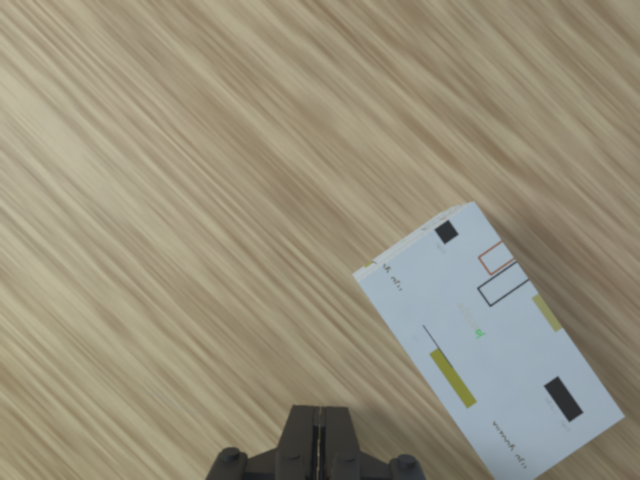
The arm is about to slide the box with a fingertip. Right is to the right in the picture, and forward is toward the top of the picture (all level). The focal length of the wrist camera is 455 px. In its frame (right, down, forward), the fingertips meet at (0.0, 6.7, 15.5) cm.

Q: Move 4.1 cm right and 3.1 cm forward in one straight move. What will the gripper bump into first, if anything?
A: The box

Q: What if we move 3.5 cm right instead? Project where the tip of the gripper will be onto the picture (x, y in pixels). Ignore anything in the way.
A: (423, 437)

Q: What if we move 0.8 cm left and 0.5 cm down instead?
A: (297, 430)

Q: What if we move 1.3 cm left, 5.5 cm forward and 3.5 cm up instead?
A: (266, 284)
